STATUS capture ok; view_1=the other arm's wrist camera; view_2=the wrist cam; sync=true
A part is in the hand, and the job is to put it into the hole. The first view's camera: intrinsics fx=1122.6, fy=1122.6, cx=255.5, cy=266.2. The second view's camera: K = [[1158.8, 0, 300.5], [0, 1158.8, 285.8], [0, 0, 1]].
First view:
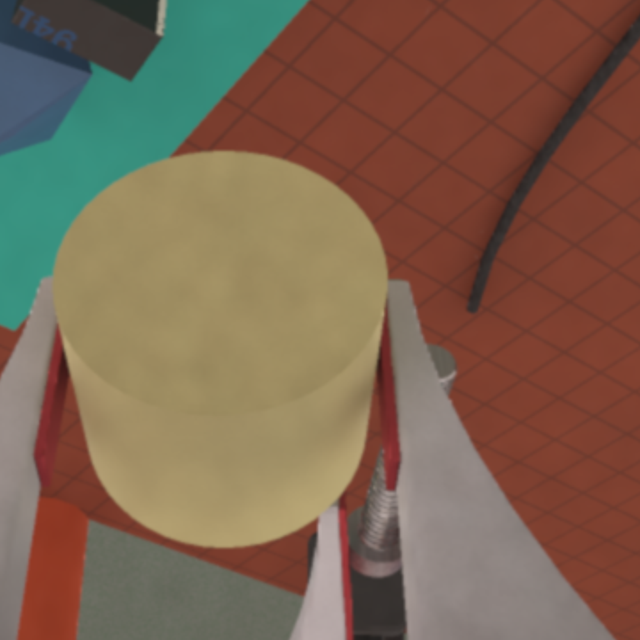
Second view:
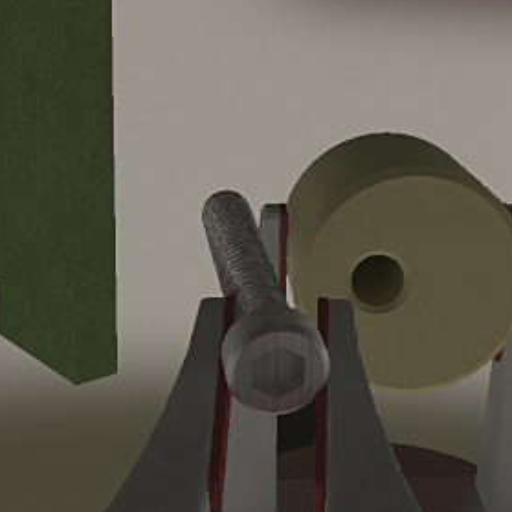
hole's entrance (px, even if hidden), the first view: (267, 419)
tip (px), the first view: (432, 361)
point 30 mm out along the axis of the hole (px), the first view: (266, 512)
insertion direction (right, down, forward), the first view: [0.00, -0.62, -0.78]
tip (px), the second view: (225, 212)
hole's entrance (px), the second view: (378, 282)
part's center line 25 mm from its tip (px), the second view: (246, 275)
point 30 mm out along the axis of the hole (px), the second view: (408, 341)
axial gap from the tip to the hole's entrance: 3.5 mm
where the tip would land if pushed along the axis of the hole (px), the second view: (225, 207)
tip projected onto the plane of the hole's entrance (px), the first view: (435, 348)
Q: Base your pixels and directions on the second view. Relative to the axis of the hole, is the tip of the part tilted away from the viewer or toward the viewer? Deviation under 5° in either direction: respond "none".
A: toward
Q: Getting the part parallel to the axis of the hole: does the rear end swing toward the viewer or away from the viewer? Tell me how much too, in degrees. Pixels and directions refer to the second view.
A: 9° toward
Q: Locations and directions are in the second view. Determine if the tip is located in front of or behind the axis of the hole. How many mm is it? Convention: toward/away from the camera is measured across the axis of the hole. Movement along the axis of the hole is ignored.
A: 19.9 mm in front
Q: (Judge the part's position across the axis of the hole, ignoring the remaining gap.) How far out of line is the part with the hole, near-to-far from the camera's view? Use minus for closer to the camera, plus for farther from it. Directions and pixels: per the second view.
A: -19.9 mm
